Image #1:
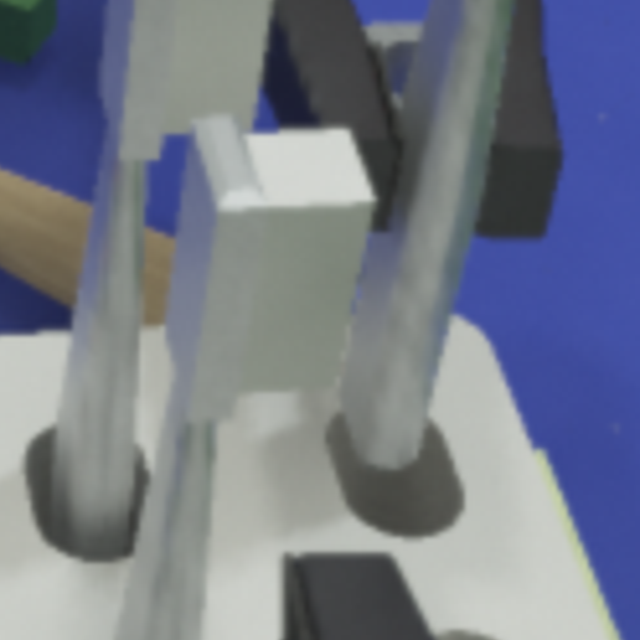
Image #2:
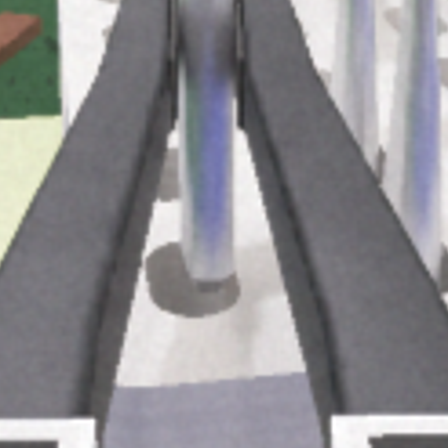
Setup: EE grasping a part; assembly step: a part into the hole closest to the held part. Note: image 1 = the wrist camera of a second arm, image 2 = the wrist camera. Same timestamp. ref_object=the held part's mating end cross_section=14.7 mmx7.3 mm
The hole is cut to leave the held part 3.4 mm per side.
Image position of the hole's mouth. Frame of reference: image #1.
(394, 467)
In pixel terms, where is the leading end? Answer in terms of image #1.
(372, 444)
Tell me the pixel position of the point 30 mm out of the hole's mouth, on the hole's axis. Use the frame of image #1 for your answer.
(439, 273)
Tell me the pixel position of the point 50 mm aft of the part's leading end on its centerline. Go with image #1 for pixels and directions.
(450, 100)
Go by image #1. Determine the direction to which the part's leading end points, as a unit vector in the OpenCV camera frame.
[-0.06, 0.72, 0.69]
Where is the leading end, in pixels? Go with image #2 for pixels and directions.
(207, 277)
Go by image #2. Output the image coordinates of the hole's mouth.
(191, 276)
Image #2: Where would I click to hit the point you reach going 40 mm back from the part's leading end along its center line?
(205, 33)
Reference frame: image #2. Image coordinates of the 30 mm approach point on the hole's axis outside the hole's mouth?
(190, 99)
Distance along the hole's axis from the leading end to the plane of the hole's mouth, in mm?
1 mm
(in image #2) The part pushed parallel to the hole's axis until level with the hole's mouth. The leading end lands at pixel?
(207, 284)
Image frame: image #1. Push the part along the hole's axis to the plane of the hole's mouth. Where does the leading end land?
(371, 452)
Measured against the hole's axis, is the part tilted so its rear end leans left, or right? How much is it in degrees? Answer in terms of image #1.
0°
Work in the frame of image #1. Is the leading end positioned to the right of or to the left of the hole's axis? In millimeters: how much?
Left, 3 mm
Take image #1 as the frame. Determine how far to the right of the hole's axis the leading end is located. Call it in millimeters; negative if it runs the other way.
-3
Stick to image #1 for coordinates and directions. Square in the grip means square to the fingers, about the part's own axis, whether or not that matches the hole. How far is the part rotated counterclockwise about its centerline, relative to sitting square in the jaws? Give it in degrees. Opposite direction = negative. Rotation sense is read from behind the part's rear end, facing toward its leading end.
8
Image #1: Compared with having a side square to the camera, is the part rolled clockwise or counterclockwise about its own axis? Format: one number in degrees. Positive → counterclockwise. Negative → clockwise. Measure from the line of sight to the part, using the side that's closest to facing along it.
23
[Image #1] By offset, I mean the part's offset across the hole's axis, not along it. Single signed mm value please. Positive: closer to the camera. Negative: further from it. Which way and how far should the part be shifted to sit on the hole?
1
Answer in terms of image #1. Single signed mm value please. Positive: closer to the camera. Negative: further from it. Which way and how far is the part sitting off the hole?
-1
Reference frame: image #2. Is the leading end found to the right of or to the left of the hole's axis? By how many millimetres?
Right, 2 mm
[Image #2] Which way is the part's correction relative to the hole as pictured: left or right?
Left
